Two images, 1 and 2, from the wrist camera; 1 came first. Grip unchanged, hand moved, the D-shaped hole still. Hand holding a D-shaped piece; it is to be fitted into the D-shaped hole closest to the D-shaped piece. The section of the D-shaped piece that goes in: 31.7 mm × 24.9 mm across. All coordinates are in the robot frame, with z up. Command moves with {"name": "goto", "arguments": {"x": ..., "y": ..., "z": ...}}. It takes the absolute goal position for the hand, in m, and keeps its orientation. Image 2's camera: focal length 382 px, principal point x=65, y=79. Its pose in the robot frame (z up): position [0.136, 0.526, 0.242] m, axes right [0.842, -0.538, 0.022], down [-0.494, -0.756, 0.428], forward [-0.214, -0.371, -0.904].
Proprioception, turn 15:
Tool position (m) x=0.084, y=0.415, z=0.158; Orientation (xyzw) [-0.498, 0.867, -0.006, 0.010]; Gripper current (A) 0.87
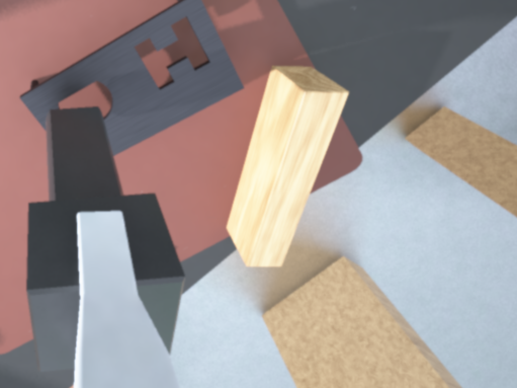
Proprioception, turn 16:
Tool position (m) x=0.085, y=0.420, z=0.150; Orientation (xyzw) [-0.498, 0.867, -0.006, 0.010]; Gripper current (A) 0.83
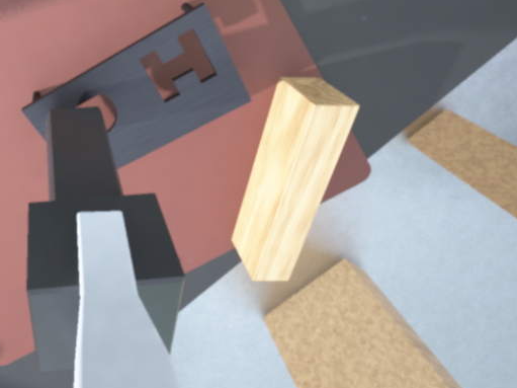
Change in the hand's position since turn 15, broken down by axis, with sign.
x=0.001, y=0.005, z=-0.008
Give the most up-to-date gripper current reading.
0.83 A
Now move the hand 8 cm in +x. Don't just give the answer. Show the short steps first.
Now at x=0.085, y=0.420, z=0.150
Move by x=0.080, y=0.000, z=0.000
x: 0.085 + 0.080 = 0.165
y: 0.420 + 0.000 = 0.420
z: 0.150 + 0.000 = 0.150
So: {"name": "goto", "arguments": {"x": 0.165, "y": 0.420, "z": 0.150}}
